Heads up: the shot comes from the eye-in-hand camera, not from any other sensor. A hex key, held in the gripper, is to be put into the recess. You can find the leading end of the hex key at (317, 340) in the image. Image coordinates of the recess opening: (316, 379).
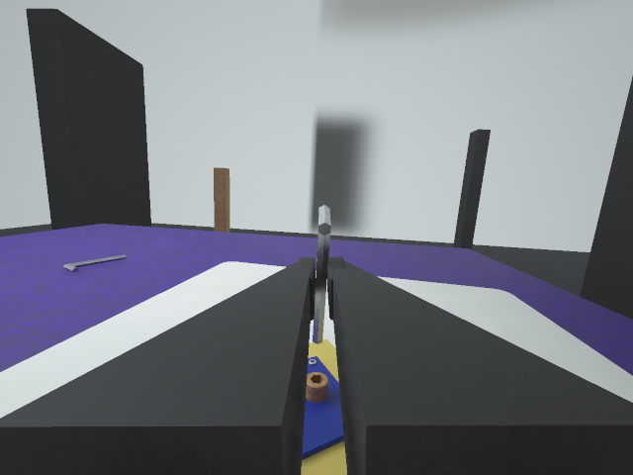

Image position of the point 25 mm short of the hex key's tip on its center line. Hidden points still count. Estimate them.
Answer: (320, 295)
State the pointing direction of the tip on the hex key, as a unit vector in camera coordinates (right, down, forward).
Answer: [-0.05, 0.92, 0.40]
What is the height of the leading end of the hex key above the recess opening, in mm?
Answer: 14.0 mm
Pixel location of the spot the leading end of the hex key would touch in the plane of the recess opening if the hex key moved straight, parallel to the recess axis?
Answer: (315, 368)
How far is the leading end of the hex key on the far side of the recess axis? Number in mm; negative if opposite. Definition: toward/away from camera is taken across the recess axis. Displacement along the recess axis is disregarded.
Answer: +7.3
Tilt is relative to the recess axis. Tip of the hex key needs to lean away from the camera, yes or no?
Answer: No
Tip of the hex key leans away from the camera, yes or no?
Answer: Yes
